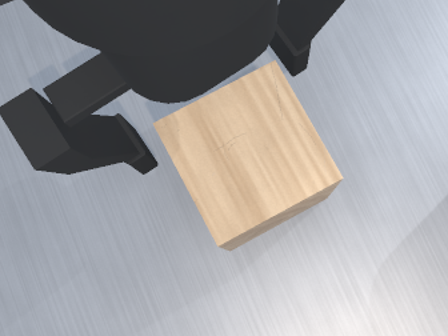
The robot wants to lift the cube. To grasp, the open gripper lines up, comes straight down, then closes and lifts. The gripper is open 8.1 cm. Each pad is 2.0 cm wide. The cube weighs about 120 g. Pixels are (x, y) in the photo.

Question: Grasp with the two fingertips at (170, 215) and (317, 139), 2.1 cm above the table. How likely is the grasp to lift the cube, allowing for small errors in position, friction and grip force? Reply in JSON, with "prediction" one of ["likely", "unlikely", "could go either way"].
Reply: {"prediction": "likely"}
